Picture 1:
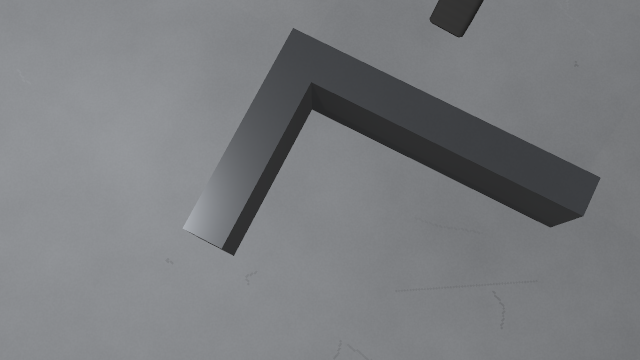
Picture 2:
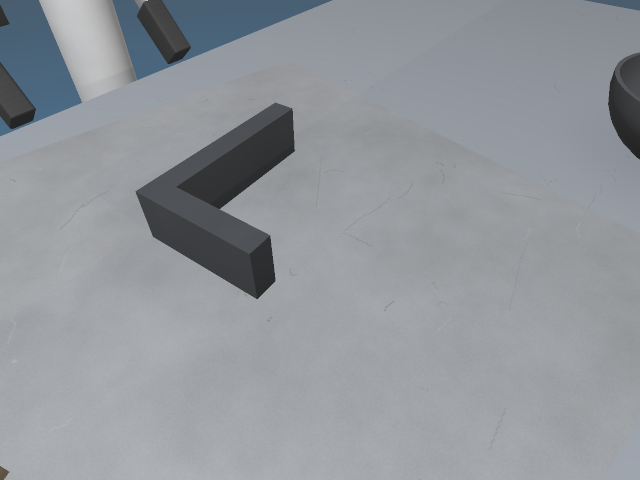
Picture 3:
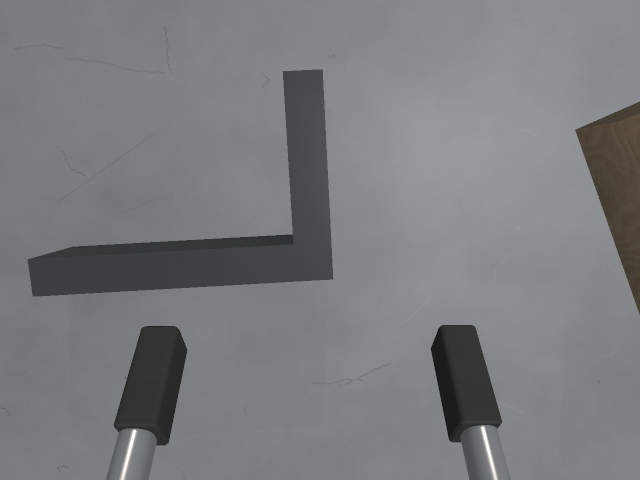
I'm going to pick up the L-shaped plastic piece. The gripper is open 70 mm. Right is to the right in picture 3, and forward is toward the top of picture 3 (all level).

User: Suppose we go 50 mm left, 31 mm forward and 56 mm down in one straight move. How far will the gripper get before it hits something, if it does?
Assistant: About 74 mm
